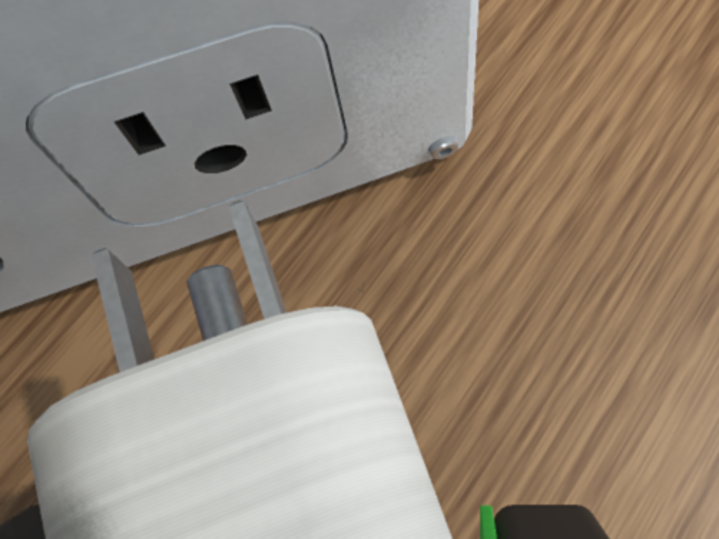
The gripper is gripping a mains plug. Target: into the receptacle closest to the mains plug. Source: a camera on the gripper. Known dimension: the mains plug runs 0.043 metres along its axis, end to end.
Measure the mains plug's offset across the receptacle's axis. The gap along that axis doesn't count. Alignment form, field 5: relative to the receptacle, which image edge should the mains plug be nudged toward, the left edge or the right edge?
Right edge

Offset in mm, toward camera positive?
7.8 mm

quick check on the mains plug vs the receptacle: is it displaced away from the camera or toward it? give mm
toward the camera, 7.8 mm

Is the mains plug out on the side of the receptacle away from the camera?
No
